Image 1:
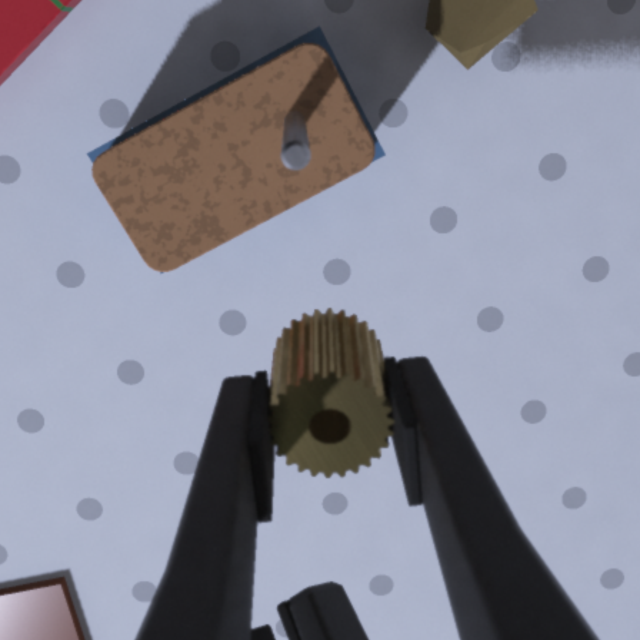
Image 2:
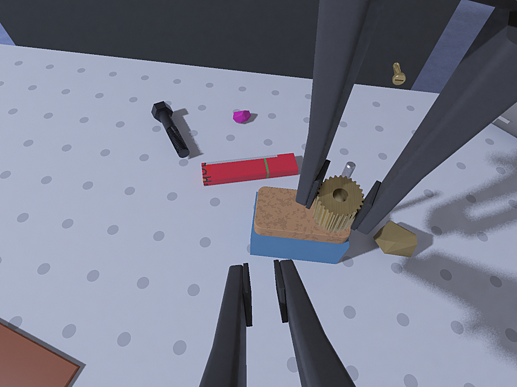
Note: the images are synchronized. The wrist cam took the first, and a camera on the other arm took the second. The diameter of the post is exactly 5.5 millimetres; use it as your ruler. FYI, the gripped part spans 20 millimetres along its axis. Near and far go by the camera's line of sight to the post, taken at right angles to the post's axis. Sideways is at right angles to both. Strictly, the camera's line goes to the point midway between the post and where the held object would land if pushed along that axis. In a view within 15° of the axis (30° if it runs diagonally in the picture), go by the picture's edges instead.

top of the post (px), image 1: [295, 156]
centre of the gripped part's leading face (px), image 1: [327, 356]
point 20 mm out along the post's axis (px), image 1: [296, 176]
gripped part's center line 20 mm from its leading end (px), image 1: [329, 424]
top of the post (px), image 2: [351, 164]
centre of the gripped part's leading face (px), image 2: [333, 213]
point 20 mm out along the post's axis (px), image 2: [362, 140]
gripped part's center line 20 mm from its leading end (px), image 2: [340, 195]
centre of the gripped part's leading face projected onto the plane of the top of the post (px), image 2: [331, 216]
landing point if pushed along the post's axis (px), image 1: [327, 349]

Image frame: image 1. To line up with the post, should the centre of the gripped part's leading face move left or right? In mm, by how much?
left, 2.4 mm

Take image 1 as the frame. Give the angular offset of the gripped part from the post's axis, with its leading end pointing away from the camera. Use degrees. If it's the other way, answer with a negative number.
-7

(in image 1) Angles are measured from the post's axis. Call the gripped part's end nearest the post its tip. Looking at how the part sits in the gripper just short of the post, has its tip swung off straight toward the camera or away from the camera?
Its tip has swung 7° toward the camera.

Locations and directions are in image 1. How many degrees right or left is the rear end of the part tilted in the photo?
3° left.

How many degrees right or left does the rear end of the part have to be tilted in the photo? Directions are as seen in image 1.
3° right.

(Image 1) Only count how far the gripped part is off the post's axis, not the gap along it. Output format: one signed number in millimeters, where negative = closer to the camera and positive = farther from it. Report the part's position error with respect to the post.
38.1

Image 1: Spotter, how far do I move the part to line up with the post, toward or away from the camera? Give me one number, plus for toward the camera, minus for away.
+38.1 mm
